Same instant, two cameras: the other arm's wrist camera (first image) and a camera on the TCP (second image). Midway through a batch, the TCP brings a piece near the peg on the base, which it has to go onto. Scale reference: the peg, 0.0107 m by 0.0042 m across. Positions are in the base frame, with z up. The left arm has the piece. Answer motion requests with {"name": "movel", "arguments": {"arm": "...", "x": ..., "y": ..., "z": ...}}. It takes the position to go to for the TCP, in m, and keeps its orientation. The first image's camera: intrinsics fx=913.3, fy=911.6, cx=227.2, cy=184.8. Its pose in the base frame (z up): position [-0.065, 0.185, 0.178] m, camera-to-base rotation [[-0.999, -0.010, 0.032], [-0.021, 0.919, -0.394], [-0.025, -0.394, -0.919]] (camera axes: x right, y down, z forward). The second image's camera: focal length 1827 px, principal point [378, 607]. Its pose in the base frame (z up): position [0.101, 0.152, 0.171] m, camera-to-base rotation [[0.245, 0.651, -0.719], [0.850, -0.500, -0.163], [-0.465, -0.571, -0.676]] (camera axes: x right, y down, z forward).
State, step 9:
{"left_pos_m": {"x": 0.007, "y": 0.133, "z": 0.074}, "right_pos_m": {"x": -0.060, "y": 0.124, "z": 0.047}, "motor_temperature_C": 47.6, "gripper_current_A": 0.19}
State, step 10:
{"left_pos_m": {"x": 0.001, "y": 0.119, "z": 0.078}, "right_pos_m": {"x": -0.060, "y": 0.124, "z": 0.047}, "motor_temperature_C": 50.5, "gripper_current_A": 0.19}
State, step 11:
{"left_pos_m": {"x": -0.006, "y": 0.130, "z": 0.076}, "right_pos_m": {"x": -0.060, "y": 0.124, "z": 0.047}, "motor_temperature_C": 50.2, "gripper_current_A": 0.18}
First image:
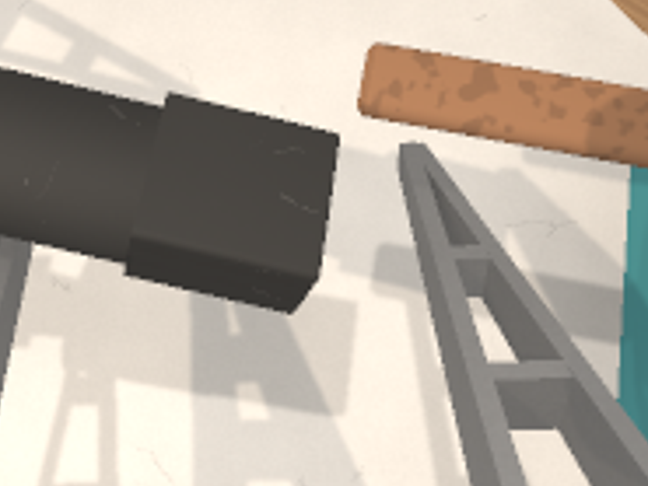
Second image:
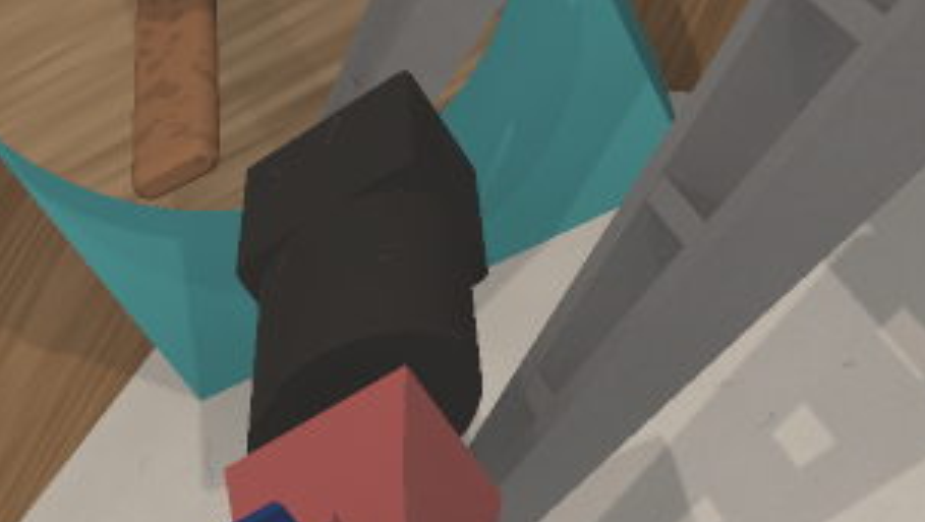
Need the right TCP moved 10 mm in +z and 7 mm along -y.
{"name": "movel", "arguments": {"arm": "right", "x": -0.060, "y": 0.117, "z": 0.057}}

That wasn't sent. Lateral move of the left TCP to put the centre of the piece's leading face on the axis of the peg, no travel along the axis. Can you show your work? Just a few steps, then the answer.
Now at {"x": -0.006, "y": 0.130, "z": 0.076}
Move by {"x": -0.004, "y": -0.018, "z": 0.009}
x: -0.006 - 0.004 = -0.010
y: 0.130 - 0.018 = 0.112
z: 0.076 + 0.009 = 0.085
=> {"name": "movel", "arguments": {"arm": "left", "x": -0.010, "y": 0.112, "z": 0.085}}

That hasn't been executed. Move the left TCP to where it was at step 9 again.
{"name": "movel", "arguments": {"arm": "left", "x": 0.007, "y": 0.133, "z": 0.074}}
